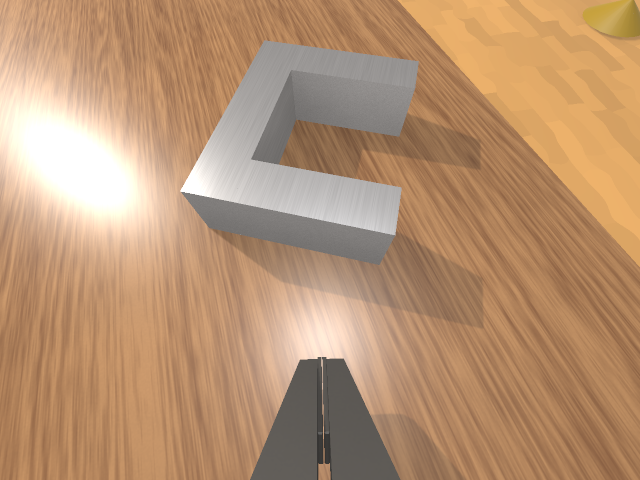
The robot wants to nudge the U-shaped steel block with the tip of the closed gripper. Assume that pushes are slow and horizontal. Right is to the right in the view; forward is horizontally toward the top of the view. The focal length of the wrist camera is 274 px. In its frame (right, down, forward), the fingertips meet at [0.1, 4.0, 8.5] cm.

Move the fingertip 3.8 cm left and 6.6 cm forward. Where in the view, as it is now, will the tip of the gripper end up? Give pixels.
[229, 194]

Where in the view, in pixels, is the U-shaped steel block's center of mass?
[300, 139]

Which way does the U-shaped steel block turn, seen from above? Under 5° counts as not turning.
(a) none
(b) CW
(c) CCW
b

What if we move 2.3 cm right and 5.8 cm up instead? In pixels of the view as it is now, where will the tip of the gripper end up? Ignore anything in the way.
[519, 366]

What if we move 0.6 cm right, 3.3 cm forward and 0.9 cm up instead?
[340, 259]
